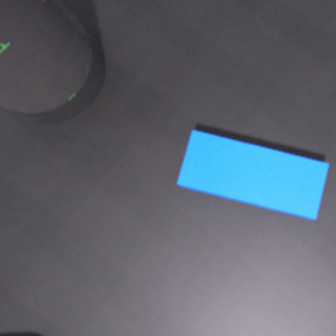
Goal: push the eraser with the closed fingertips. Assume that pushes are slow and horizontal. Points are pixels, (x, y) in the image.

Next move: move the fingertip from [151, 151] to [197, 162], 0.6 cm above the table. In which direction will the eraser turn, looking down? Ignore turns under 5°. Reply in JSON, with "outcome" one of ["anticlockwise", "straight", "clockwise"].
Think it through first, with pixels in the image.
In the image, it goes mostly right.
The center of mass is at [253, 175].
The push's line passes through the center of mass.
Pushing right, through the center of mass, slides it with almost no turn.
Answer: {"outcome": "straight"}
